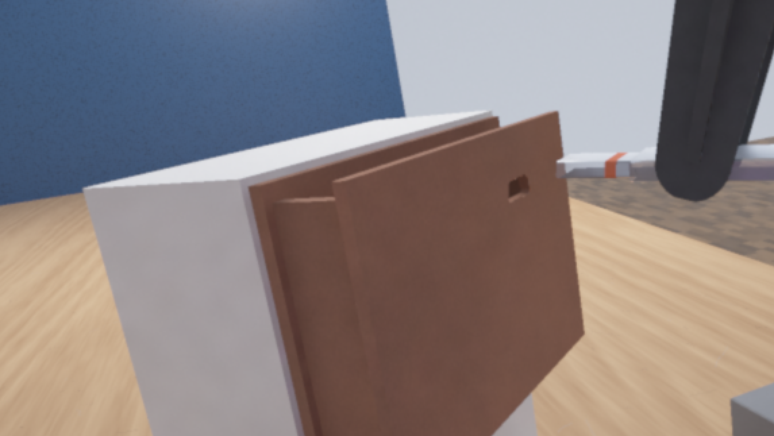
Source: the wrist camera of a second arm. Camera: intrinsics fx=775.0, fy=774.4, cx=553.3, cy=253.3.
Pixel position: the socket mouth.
x=519, y=187
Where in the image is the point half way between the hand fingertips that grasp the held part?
x=694, y=189
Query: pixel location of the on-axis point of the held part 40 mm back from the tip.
x=741, y=162
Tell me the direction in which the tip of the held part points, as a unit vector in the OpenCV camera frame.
[-0.91, -0.03, 0.41]
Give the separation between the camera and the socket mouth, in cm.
18.3 cm
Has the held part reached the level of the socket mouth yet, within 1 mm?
no
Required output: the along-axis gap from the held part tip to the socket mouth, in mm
12.0 mm
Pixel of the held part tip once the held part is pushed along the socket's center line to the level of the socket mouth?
x=517, y=167
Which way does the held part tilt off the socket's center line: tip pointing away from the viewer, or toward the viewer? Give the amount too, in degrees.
away, 1°
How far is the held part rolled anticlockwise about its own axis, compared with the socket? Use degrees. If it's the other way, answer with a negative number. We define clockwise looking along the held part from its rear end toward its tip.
3
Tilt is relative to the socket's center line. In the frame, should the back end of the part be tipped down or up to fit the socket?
up
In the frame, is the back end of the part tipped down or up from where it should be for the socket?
down
